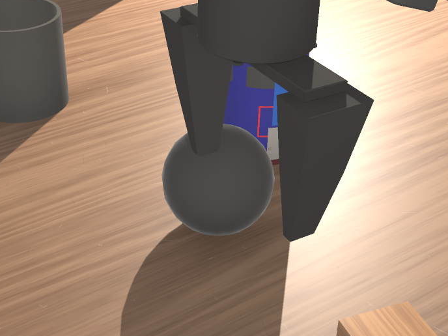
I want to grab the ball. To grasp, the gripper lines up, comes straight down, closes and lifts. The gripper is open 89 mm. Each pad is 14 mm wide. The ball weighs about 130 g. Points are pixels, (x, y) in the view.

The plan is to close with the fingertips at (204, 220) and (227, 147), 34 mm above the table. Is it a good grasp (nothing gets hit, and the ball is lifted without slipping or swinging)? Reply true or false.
true
